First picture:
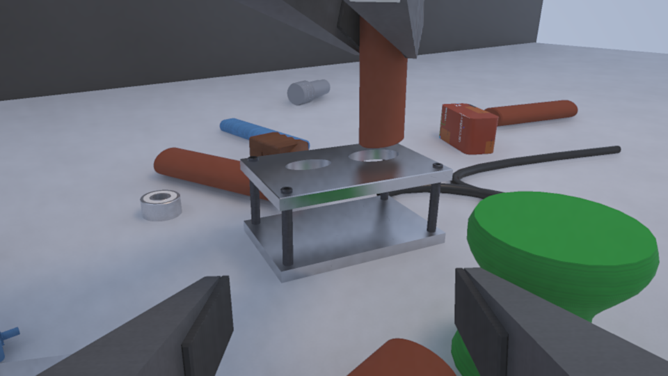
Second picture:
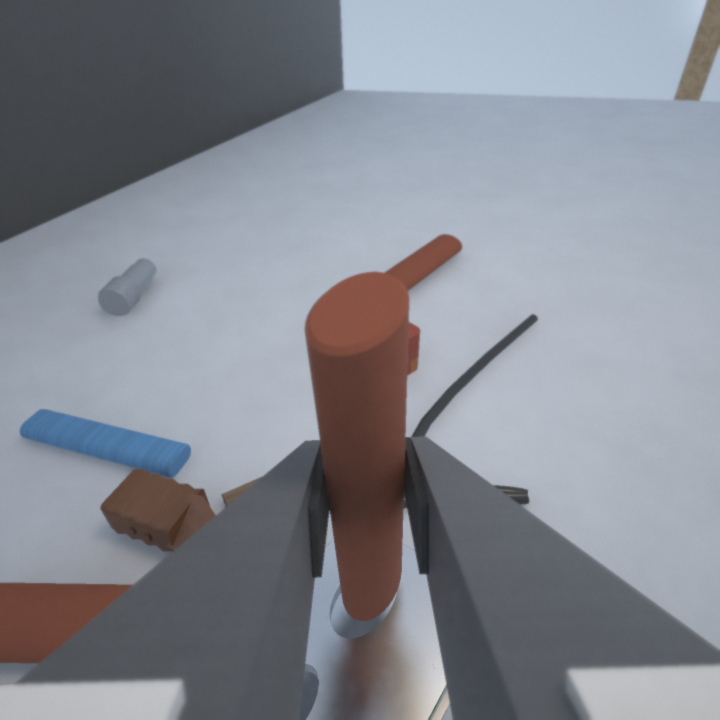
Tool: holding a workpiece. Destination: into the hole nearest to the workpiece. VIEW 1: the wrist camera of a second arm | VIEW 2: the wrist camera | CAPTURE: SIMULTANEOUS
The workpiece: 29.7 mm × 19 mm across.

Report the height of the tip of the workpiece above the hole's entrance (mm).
7.1 mm
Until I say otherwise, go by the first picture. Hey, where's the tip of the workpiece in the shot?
(381, 142)
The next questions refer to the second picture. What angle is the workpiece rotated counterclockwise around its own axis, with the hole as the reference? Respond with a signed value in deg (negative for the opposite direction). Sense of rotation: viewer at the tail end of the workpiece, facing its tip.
16
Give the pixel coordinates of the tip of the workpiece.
(372, 578)
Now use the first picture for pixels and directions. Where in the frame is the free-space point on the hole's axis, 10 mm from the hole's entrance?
(375, 137)
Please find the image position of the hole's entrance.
(374, 155)
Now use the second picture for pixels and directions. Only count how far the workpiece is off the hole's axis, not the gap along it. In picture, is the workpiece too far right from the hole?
Yes
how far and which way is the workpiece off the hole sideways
2.8 mm right
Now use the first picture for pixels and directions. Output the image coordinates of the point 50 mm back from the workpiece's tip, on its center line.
(384, 46)
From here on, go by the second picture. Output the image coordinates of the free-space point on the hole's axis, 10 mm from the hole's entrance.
(363, 582)
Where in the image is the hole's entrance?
(364, 597)
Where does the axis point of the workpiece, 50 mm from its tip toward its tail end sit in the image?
(367, 490)
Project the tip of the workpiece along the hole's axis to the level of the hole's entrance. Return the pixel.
(372, 588)
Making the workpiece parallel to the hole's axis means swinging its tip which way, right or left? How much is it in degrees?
Left, 1 degree
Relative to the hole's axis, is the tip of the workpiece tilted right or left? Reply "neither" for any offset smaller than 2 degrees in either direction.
neither
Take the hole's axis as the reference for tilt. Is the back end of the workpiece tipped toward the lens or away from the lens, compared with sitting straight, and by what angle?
Toward the lens, 2°
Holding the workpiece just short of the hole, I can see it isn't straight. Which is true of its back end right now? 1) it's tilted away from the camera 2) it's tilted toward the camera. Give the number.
2
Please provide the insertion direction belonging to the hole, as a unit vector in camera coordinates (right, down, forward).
[0.03, 0.80, 0.61]
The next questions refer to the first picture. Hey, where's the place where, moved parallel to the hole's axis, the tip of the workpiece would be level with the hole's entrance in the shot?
(380, 154)
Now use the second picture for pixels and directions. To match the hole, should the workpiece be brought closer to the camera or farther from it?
Closer
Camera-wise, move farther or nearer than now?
Nearer
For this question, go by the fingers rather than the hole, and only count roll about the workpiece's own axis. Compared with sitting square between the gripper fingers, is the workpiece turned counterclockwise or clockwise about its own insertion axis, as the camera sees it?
Clockwise
